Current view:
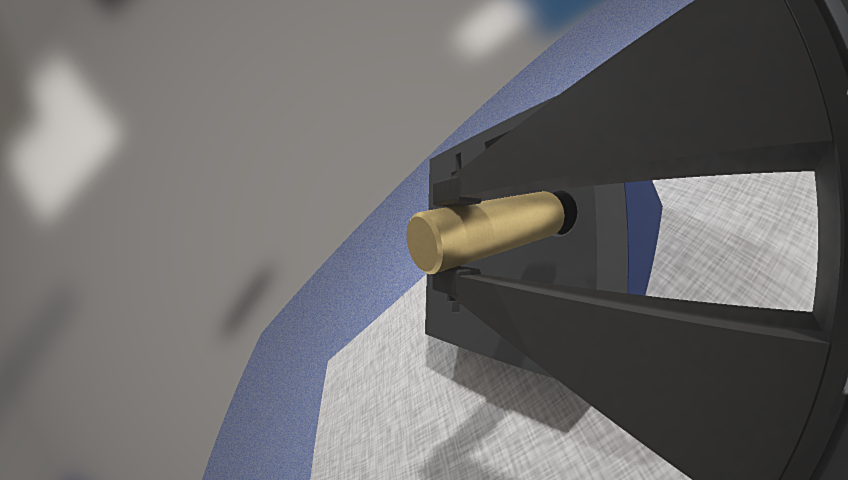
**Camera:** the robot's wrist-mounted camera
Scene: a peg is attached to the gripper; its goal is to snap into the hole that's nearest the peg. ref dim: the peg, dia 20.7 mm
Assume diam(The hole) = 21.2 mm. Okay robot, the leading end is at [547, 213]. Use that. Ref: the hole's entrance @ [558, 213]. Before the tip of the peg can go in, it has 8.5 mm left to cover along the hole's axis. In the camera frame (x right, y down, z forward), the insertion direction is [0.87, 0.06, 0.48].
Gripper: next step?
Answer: Tilt the peg's tail end 14° up in the image and 6° away from the camera, pivoting on its leading end. Shift the peg 1 mm up in the image. Then push it straight in.
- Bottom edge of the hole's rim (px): [554, 234]
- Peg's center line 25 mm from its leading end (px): [512, 221]
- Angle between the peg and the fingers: 86°
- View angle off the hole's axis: 37°
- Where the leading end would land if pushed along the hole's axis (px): [557, 215]
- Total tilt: 15°
